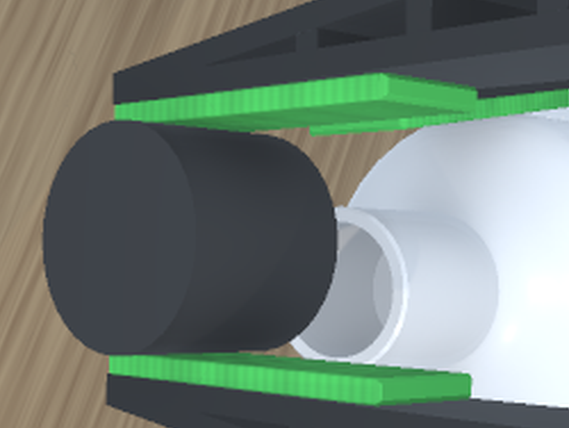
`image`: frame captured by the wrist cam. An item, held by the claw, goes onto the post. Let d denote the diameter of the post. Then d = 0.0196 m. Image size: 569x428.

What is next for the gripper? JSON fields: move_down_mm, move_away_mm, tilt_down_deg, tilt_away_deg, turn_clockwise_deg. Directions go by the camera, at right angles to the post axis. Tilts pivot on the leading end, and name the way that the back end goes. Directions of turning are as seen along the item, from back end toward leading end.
{"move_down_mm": 5.2, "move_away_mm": -2.5, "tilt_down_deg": 0, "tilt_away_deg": -2, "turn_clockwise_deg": 0}
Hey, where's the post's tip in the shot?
[336, 289]
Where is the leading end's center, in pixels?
[255, 242]
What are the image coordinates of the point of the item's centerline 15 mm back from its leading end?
[156, 239]
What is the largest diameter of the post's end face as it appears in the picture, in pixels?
166
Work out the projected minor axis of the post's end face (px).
133
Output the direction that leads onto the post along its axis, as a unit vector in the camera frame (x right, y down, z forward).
[0.77, 0.02, 0.64]
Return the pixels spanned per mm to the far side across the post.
6.8
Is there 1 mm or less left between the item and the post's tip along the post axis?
No
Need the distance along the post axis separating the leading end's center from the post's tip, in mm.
11.5
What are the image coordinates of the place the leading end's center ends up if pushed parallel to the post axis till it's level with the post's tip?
[320, 245]
